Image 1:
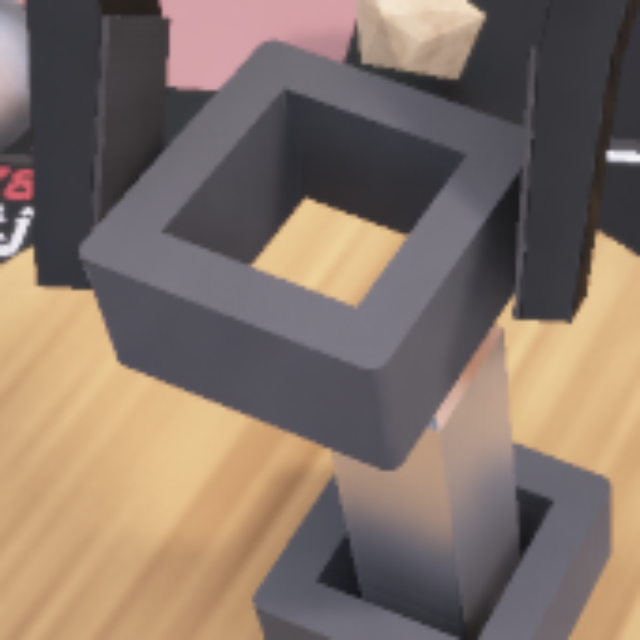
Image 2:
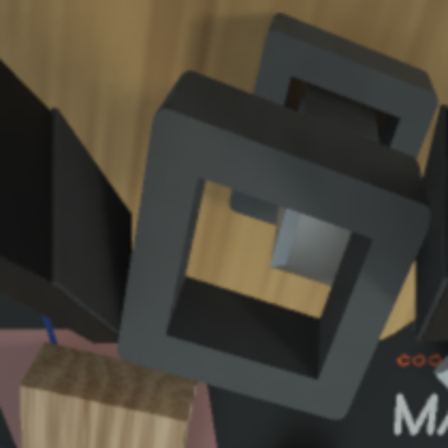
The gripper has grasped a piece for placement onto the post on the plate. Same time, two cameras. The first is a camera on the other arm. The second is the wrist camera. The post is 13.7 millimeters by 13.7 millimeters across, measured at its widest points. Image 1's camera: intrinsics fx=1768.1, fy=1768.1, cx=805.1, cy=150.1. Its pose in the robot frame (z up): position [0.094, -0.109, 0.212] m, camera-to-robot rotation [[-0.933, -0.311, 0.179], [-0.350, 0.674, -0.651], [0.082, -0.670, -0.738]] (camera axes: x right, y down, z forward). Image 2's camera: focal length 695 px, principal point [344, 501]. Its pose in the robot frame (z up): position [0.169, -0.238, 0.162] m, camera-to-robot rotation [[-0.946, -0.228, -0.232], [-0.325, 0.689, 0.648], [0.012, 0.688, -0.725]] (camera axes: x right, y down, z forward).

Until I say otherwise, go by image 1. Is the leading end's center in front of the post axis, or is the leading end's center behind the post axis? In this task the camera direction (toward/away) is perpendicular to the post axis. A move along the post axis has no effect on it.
behind

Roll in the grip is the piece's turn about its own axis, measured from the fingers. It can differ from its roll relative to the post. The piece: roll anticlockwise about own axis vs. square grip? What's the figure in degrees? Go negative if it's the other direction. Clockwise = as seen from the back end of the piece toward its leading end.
-20

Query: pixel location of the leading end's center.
[338, 299]

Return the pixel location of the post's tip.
[410, 344]

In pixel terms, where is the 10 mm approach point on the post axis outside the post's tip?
[401, 283]

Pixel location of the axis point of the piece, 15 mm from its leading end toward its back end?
[320, 203]

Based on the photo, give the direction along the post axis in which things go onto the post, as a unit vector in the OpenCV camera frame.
[-0.08, 0.67, 0.74]

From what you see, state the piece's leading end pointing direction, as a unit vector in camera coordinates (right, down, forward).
[-0.08, 0.67, 0.74]

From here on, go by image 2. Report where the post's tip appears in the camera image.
[327, 244]

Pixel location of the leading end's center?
[273, 233]

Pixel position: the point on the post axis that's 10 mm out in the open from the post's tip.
[327, 276]

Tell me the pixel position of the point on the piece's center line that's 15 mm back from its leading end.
[265, 283]

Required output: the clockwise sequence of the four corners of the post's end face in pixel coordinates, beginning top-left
[304, 200], [371, 223], [348, 284], [285, 264]

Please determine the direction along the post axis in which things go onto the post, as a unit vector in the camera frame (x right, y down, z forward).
[-0.01, -0.69, 0.73]

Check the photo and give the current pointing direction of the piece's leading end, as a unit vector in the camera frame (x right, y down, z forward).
[-0.01, -0.69, 0.73]

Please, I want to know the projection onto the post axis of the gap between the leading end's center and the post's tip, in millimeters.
2.8 mm

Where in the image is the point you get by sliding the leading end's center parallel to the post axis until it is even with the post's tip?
[274, 224]

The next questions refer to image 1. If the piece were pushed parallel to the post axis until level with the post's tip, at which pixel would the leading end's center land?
[341, 316]
